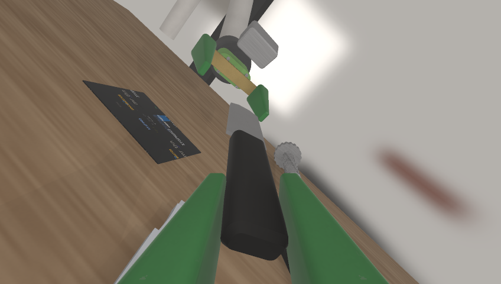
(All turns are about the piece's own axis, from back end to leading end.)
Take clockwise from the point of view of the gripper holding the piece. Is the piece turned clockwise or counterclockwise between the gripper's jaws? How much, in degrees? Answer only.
Clockwise, 30 deg
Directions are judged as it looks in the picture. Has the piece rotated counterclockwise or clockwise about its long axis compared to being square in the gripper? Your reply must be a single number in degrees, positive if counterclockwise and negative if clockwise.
-30
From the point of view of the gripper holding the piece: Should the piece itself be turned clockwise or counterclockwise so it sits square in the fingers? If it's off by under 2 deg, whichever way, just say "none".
Counterclockwise
